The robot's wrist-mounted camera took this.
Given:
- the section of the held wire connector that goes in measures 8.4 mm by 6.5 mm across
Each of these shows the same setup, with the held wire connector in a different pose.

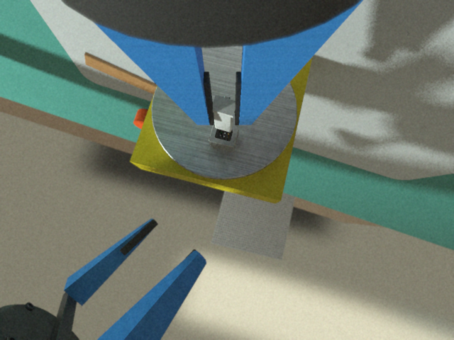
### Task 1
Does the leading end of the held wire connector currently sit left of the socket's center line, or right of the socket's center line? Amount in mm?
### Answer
0.6 mm right

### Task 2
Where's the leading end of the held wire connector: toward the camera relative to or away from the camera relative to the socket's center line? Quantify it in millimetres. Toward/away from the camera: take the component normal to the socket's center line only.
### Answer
1.7 mm away

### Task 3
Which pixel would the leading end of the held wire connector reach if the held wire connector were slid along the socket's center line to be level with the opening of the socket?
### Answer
(224, 130)

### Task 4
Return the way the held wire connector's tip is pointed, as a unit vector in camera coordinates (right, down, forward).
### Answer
[-0.02, 0.19, 0.98]

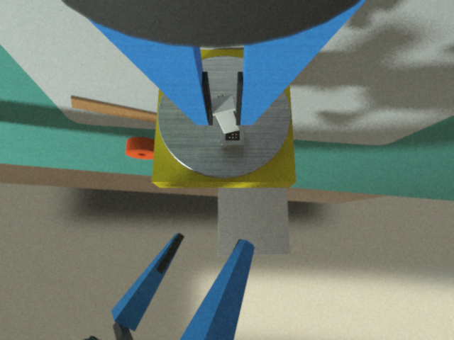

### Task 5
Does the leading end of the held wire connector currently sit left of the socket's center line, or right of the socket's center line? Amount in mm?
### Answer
1.0 mm left

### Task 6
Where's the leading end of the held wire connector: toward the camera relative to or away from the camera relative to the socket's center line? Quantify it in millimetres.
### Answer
4.6 mm toward

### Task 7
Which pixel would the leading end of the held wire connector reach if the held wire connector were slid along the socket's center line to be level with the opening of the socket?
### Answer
(230, 142)

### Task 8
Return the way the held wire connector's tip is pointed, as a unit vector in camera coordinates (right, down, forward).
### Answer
[0.16, 0.27, 0.95]

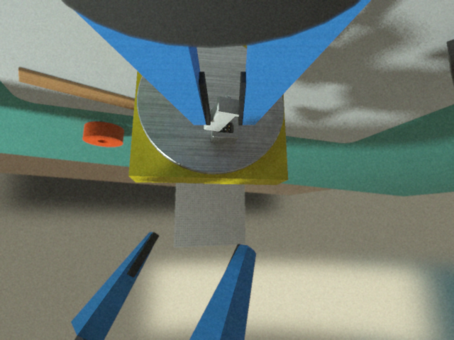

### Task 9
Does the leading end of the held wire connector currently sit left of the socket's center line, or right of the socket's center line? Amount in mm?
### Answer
7.2 mm left

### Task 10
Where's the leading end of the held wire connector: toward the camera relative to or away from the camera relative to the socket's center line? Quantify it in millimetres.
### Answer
4.4 mm toward

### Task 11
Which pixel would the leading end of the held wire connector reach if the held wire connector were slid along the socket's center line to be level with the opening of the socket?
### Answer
(210, 129)

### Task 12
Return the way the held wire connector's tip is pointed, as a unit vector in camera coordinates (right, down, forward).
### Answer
[-0.39, 0.21, 0.90]
